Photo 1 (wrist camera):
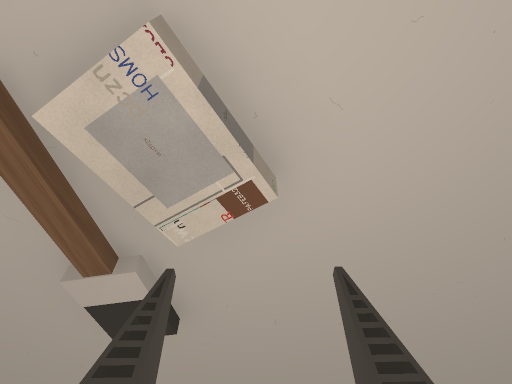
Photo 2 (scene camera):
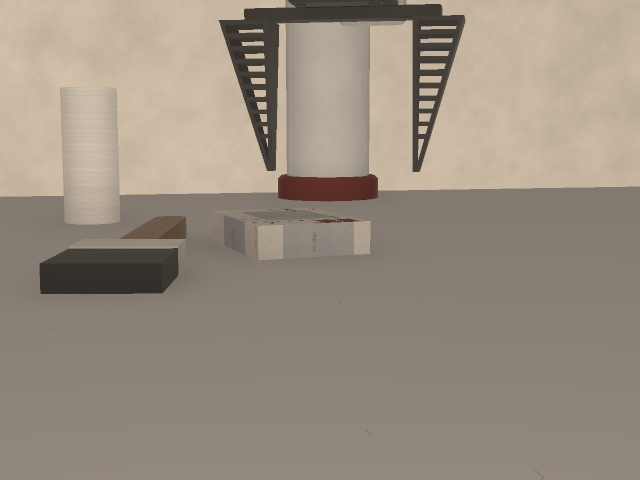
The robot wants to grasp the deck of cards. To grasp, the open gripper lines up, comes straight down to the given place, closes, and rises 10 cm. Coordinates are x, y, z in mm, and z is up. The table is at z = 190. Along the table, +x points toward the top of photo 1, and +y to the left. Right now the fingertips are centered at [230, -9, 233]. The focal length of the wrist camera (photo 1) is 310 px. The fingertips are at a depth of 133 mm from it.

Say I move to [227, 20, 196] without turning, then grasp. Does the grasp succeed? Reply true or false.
false

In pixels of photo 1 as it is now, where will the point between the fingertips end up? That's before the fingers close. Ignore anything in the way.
[198, 220]

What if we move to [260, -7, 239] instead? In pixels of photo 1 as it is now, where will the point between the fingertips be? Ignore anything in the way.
[247, 230]

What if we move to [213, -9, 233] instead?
[254, 295]
